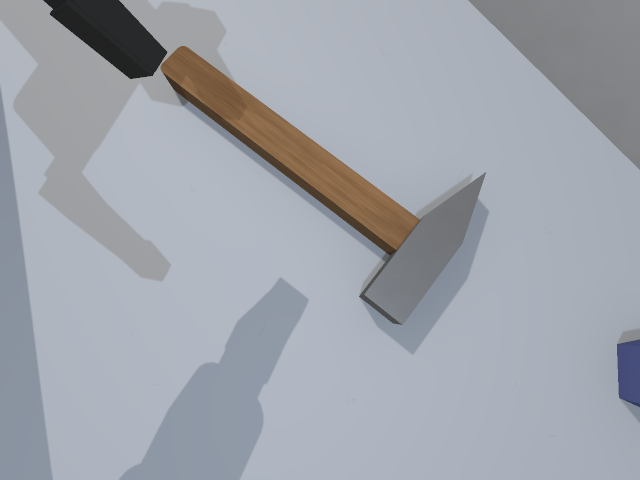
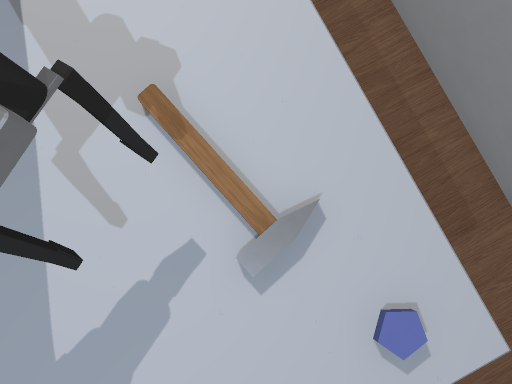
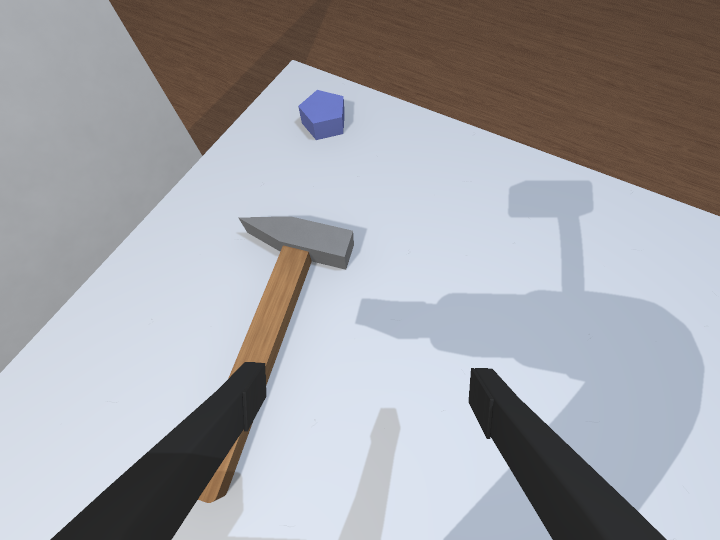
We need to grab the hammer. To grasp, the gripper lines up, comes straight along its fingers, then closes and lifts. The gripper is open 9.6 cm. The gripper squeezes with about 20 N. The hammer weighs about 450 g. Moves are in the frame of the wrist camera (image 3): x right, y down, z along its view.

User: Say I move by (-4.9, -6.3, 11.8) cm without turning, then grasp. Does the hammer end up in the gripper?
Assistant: No

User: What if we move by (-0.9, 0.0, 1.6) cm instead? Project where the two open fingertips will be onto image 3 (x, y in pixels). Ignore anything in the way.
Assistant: (256, 370) and (441, 374)

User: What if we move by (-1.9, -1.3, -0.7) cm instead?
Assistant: (220, 354) and (431, 360)
